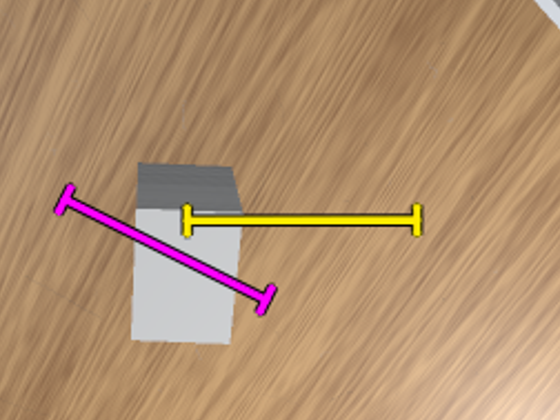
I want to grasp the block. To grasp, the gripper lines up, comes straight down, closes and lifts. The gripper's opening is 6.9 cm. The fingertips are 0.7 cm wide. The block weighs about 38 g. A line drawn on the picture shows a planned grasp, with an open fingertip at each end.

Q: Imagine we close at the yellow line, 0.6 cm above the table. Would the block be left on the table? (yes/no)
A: yes
